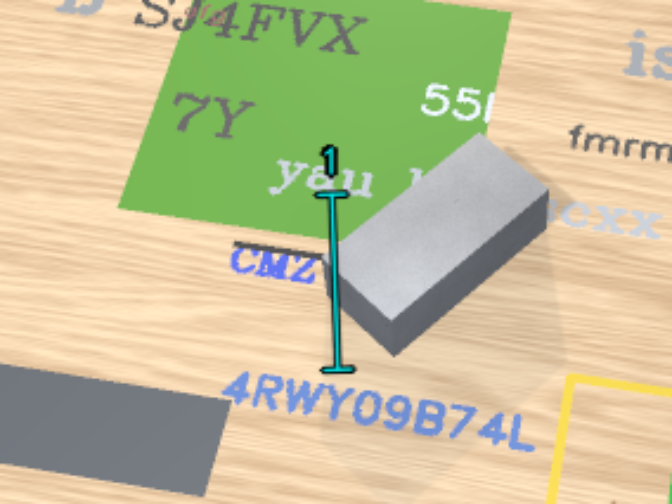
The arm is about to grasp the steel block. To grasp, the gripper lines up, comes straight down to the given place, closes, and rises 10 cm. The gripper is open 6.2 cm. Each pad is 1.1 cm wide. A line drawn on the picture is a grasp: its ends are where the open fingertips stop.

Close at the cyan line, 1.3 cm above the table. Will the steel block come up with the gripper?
No
